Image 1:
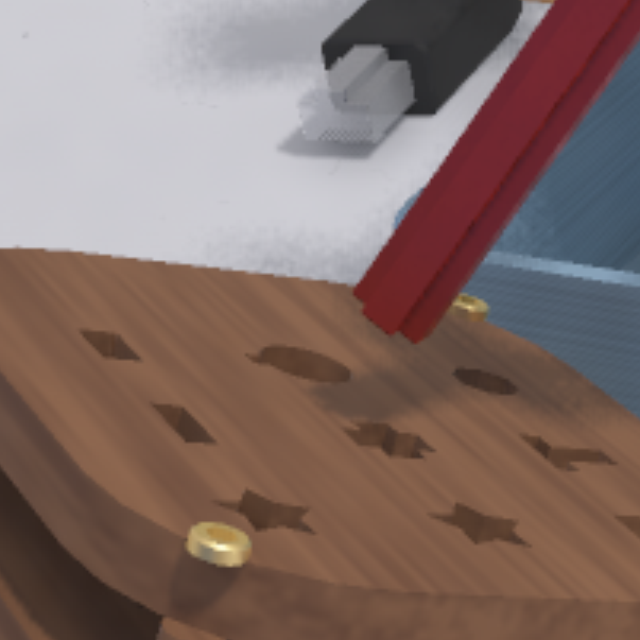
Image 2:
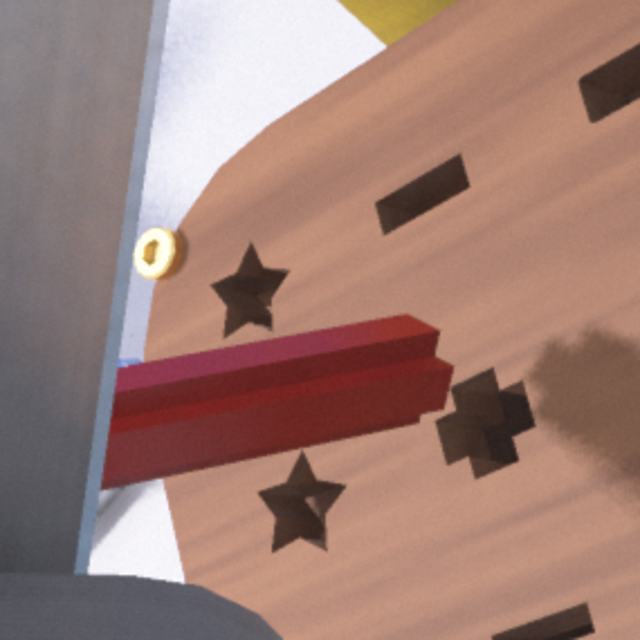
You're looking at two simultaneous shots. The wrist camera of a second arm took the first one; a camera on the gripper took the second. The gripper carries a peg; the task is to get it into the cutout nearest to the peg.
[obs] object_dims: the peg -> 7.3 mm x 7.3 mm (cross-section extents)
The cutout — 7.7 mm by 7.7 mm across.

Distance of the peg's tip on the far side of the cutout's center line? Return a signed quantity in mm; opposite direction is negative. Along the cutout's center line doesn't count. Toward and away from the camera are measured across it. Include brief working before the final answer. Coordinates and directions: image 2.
Image 2: tip at [416, 368], cutout at [484, 423]
Image 1: tip at [389, 316], cutout at [388, 440]
Let g be the gap along the axis, d the offset away from image 2's camera, and s the offset downward in image 2
s ≈ -3.0 mm
In image 2 it looks 5.4 mm out along the axis: 0.57 g + 0.82 d + 0.01 s = 5.4
In image 1 it looks 10.2 mm out along the axis: 0.95 g - 0.31 d - 0.01 s = 10.2
Solving: g = 10.5 mm, d = -0.7 mm
So: -0.7

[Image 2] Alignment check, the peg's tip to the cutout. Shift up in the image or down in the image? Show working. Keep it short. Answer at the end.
Tip at [416, 368], cutout at [484, 423]
Gap along the axis ≈ 10.5 mm
Pushed straight in, it lands at [502, 386]
Its miss has a component of 40.0 px up in the image
Scale that way ≈ 13.52 px/mm
Offset = 40.0 / 13.52 = 3.0 mm
So: Down

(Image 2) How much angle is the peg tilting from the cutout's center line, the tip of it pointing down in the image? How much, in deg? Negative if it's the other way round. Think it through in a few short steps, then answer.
Tip at [416, 368]
20 mm back along its center line: [188, 413]
If it were straight, that would be at [229, 328]
The difference has a component of 92.1 px down in the image
At about 15.06 px/mm, that's 92.1 / 15.06 = 6.1 mm
Its tail end leans asin(6.1 / 20) = 18° that way, so its tip points up in the image
So: -18

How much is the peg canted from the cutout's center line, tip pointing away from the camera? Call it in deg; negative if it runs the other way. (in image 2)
-8
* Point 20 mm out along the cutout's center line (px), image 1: [451, 224]
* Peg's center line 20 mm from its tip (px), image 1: [515, 136]
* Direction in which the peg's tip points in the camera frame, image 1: [-0.56, 0.78, 0.27]
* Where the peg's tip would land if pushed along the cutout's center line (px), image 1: [357, 428]
